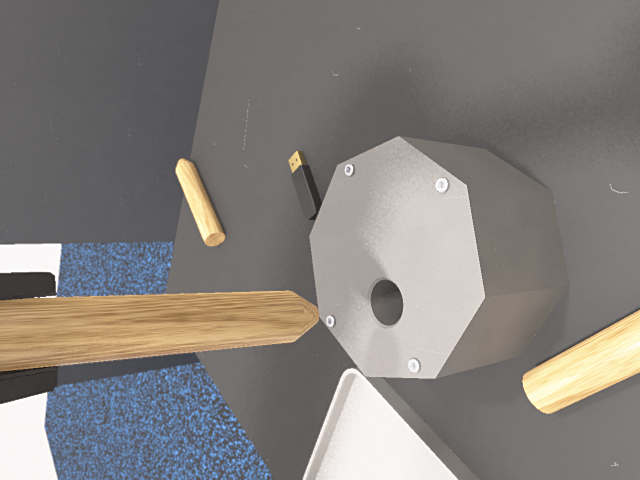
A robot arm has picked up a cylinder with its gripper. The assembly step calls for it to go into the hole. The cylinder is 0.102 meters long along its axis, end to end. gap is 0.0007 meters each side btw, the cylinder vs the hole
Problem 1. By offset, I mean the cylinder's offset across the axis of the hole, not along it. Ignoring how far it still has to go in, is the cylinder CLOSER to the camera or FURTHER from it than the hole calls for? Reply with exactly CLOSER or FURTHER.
CLOSER
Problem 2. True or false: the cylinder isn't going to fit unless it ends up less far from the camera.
False
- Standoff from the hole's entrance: 41 mm
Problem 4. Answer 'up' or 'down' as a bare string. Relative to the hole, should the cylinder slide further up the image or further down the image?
up
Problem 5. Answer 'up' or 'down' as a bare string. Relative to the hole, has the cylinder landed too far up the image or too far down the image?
down
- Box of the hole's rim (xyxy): [368, 279, 401, 326]
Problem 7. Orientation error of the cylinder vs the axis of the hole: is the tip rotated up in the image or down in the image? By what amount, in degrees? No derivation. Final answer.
3 deg down
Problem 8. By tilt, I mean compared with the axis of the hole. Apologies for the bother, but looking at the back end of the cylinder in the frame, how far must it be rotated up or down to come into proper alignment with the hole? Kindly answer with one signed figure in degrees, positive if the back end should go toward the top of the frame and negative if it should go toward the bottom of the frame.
-3°
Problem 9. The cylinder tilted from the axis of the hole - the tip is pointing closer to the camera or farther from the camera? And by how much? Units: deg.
1 deg farther
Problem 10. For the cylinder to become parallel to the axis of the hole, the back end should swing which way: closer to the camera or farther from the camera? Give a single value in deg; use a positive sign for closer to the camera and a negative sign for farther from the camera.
-1
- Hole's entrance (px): [384, 302]
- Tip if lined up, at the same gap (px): [306, 312]
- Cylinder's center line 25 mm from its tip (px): [255, 318]
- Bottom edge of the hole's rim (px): [387, 326]
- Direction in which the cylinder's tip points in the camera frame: [0.79, 0.04, 0.61]
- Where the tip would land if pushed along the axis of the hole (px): [392, 304]
